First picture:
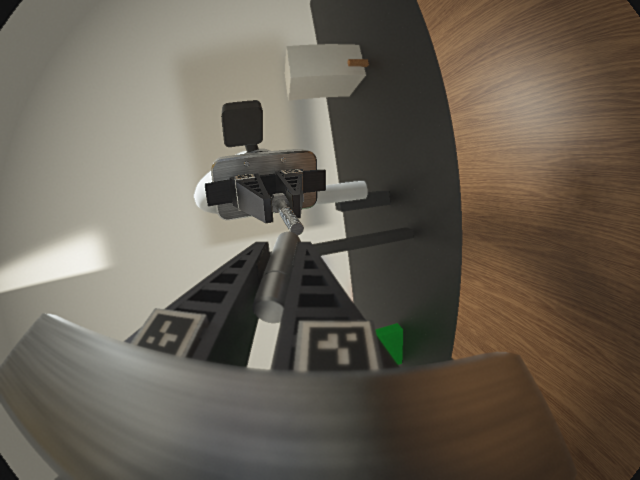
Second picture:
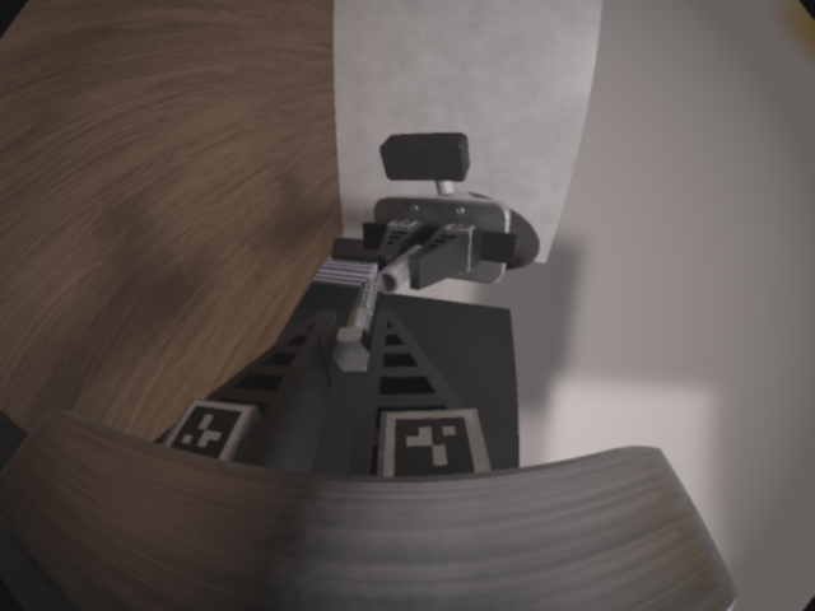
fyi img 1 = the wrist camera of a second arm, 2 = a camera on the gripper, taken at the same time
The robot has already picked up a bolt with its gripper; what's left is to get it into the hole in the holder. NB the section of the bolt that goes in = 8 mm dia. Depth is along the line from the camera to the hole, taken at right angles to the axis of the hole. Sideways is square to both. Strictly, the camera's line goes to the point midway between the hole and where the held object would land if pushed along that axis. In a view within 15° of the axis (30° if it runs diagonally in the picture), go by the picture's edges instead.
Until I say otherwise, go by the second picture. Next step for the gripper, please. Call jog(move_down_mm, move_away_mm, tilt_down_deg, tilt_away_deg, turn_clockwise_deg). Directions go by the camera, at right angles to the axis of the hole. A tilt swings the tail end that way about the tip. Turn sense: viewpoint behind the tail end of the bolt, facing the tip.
jog(3.3, -1.0, -14, 16, 0)
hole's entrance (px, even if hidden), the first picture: [288, 242]
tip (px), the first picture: [297, 229]
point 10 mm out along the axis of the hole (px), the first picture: [291, 234]
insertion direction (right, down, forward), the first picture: [0.00, 0.46, -0.89]
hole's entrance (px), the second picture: [386, 282]
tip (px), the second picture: [369, 287]
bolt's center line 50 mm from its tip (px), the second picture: [351, 352]
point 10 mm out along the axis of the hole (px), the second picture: [377, 290]
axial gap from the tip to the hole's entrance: 12 mm
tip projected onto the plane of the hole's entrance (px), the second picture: [380, 278]
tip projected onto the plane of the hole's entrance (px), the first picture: [294, 239]
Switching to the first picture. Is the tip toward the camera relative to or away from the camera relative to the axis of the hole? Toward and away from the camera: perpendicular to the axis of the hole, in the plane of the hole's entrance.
toward
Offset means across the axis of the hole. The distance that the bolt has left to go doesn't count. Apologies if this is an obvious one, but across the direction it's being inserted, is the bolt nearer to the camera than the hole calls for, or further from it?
nearer
